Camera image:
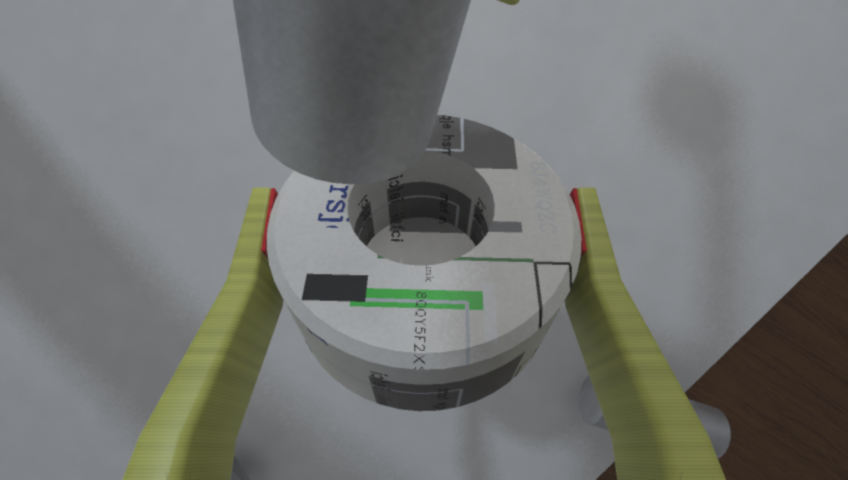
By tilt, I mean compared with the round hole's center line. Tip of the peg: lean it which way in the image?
Right
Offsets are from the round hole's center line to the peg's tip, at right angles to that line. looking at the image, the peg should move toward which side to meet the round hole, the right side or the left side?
the right side
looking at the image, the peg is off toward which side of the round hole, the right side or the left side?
the left side
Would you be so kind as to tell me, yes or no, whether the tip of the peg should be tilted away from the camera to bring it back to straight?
No
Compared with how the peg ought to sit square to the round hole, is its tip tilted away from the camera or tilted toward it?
Away from the camera
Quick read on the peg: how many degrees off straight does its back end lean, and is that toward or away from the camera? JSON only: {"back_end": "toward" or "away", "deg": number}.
{"back_end": "toward", "deg": 4}
